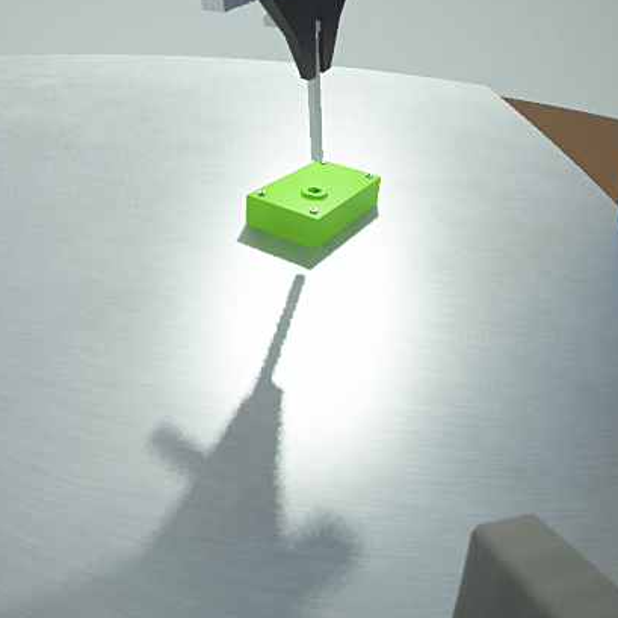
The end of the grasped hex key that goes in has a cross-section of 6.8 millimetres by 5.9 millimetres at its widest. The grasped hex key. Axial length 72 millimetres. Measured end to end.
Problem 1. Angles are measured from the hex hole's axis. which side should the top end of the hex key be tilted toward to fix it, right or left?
right
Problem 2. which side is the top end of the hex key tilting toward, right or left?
left
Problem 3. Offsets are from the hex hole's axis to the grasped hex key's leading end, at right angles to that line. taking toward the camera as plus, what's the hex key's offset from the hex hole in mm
+5.9 mm
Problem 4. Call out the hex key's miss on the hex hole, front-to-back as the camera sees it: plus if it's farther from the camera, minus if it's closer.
-5.9 mm
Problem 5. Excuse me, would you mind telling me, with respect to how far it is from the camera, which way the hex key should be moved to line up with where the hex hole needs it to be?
Farther from the camera
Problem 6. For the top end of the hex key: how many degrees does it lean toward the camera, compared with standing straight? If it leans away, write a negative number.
+11°
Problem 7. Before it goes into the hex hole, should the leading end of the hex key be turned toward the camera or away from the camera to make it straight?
toward
